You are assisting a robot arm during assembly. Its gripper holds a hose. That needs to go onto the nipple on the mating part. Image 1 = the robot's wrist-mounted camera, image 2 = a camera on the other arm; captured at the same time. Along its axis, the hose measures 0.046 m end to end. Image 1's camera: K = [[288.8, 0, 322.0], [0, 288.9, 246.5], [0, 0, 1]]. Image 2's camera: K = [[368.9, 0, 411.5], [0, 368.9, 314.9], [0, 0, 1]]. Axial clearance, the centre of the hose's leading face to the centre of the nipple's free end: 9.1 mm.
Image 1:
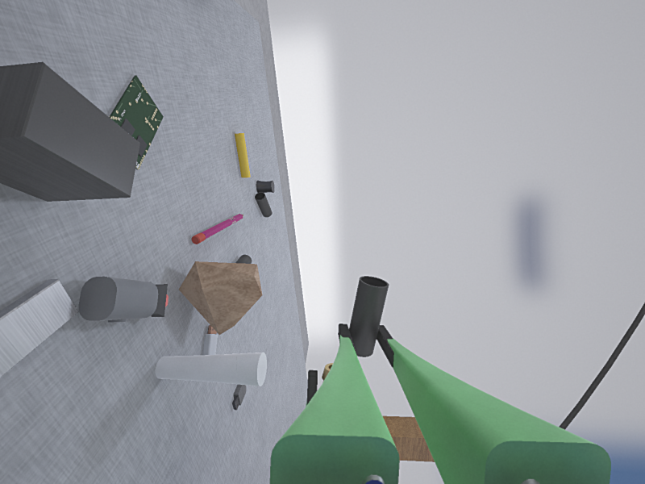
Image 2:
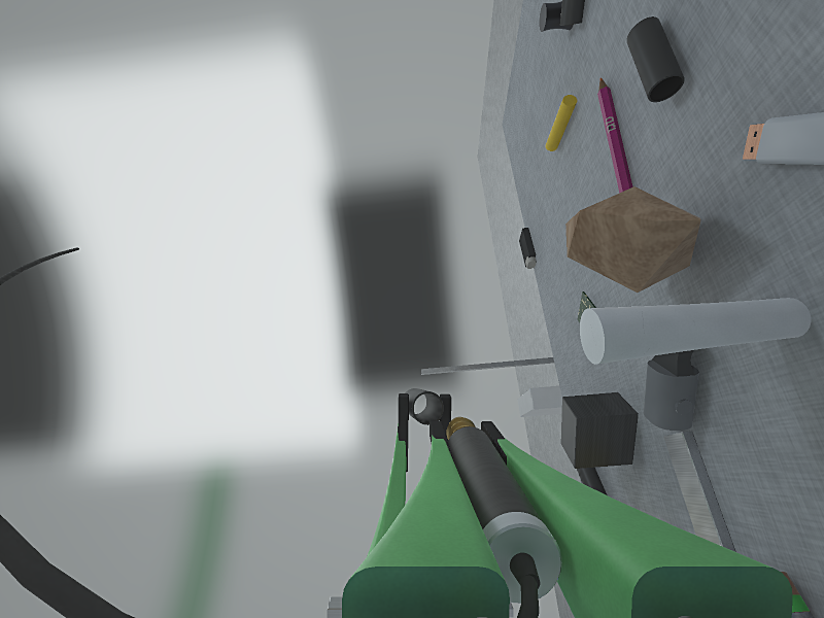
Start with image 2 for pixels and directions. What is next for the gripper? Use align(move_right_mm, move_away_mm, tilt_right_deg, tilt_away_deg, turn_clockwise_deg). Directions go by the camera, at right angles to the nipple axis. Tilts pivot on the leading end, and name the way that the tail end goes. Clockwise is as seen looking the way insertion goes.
align(12.2, 12.8, 10, -8, 0)
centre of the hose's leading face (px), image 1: (359, 348)
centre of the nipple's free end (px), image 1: (334, 367)
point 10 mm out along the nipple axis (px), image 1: (335, 351)
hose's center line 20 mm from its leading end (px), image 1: (365, 320)
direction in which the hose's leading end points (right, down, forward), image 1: [-0.16, 0.96, 0.24]
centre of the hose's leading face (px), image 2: (428, 408)
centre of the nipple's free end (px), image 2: (459, 428)
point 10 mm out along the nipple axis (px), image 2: (456, 421)
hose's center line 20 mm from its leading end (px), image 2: (421, 405)
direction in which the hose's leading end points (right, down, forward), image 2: [0.14, -0.16, -0.98]
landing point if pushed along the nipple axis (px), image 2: (429, 413)
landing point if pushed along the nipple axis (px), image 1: (358, 362)
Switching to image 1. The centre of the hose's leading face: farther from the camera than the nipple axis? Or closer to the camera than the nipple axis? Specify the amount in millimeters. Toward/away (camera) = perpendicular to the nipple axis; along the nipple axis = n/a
10 mm farther
